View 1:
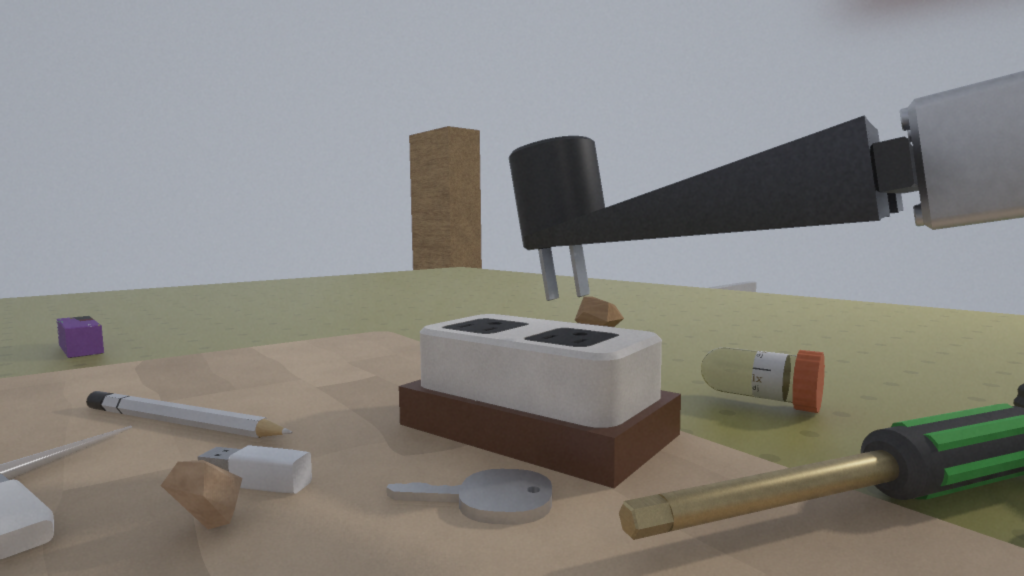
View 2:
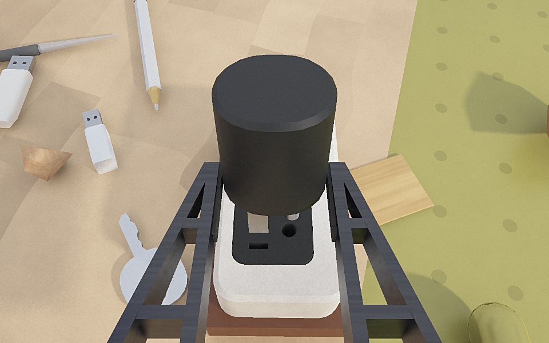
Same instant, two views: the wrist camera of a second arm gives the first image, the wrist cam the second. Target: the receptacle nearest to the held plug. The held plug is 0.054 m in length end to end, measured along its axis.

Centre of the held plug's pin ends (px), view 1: [575, 295]
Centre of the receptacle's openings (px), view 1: [571, 336]
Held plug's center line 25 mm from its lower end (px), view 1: [564, 226]
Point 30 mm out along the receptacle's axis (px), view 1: [572, 253]
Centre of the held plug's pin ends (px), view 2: [274, 215]
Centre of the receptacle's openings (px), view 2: [273, 229]
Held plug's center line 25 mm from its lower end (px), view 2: [274, 165]
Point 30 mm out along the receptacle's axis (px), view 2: [276, 189]
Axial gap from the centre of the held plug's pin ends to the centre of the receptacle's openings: 14.9 mm
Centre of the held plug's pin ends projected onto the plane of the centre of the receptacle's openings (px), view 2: [273, 233]
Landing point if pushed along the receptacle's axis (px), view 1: [575, 336]
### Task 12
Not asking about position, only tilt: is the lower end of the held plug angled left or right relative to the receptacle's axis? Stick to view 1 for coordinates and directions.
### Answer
Right
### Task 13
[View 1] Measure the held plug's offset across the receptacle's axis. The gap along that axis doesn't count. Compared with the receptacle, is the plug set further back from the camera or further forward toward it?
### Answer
Further forward
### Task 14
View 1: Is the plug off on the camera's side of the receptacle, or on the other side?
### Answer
the camera's side
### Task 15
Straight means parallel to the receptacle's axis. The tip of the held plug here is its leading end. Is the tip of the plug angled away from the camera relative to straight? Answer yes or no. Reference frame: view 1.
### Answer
no
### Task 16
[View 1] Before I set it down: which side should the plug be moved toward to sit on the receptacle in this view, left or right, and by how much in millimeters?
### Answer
Left, 1.3 millimeters
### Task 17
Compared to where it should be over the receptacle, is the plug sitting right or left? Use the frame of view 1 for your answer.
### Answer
right
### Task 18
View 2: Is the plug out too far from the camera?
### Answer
No
